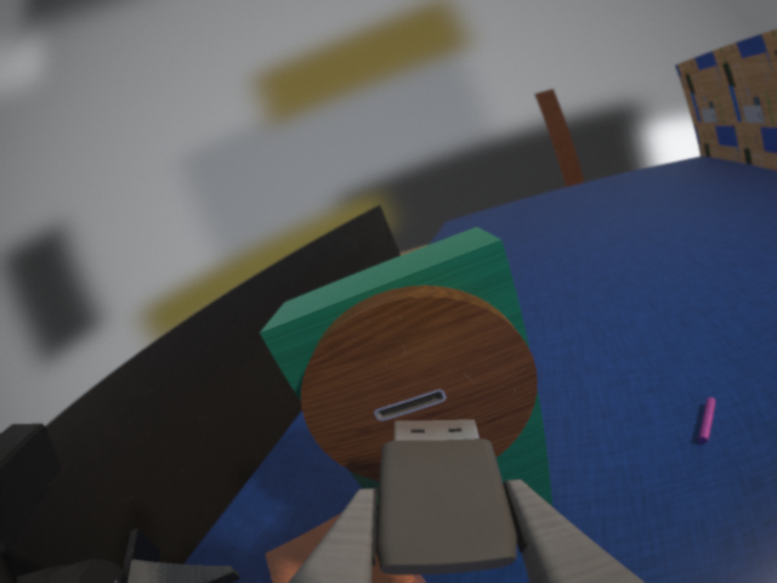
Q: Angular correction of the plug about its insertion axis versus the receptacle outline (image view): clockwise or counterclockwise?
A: counterclockwise
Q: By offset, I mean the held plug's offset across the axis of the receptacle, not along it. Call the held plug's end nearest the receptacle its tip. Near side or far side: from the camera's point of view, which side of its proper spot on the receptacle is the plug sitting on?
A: Near side
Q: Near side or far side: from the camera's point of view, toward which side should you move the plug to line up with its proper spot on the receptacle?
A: Far side
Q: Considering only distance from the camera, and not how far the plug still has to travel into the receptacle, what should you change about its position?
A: Move it farther from the camera
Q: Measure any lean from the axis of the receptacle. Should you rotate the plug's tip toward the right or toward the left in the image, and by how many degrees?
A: Toward the left, 2°
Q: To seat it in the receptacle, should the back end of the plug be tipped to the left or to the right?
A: right
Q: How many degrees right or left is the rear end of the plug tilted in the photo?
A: 2° left.
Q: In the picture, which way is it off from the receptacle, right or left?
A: right
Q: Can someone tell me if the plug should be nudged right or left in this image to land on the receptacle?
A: It should be nudged left.
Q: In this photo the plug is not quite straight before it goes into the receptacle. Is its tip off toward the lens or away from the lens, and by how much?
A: Toward the lens, 2°
